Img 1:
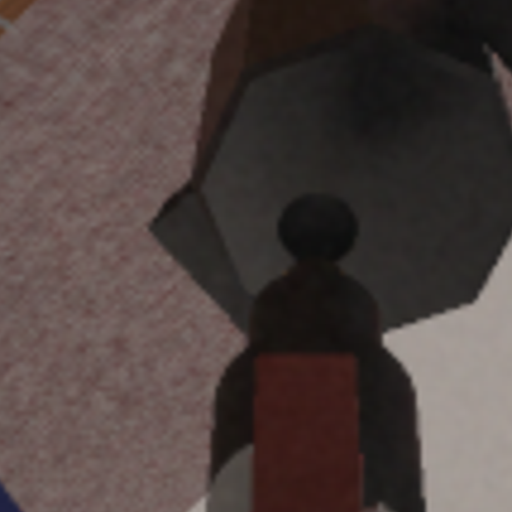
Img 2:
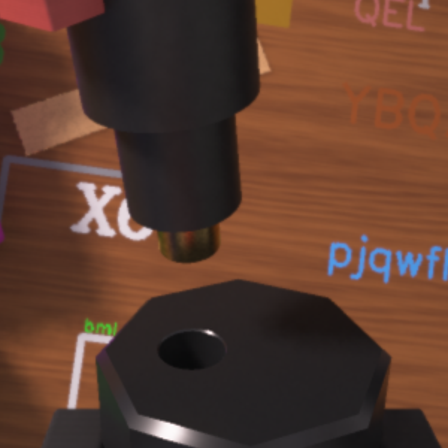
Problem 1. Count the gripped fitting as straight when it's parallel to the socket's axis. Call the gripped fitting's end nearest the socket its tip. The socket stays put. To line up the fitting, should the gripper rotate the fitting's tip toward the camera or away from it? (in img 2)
Rotate the tip 6.0° toward the camera.
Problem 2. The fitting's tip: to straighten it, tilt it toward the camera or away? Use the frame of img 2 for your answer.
Toward, by 6.0°.
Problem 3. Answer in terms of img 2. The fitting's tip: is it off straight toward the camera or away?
Away, by 6.0°.
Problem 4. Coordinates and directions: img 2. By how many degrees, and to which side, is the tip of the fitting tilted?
5.5° to the right
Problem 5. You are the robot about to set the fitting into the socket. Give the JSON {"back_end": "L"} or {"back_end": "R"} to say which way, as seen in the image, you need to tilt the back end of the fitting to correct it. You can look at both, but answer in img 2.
{"back_end": "R"}
